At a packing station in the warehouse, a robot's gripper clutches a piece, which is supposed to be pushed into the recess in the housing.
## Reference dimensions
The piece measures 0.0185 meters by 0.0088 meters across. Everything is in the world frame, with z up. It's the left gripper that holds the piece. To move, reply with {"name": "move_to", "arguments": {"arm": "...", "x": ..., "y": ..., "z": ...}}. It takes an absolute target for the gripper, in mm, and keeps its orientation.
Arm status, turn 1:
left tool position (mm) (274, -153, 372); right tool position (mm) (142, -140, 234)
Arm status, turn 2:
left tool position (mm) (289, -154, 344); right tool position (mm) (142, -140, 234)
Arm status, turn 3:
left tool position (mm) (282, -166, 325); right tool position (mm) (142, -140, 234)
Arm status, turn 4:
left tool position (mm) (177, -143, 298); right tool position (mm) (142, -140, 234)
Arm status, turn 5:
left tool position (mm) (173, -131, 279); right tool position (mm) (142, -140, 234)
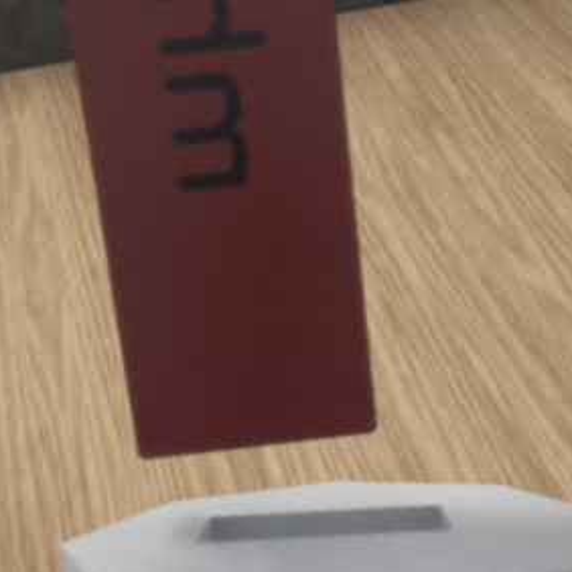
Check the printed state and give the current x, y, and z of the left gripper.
(173, -131, 279)
